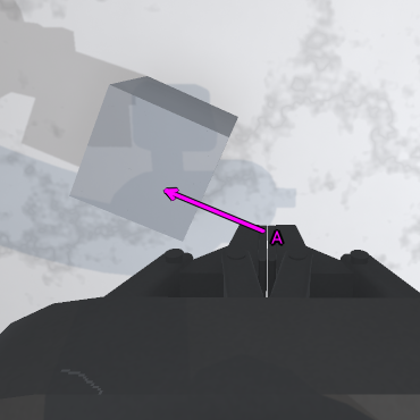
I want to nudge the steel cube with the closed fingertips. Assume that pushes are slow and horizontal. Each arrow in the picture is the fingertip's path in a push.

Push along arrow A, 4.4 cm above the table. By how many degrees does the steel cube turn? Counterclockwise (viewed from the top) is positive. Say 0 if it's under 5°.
-33
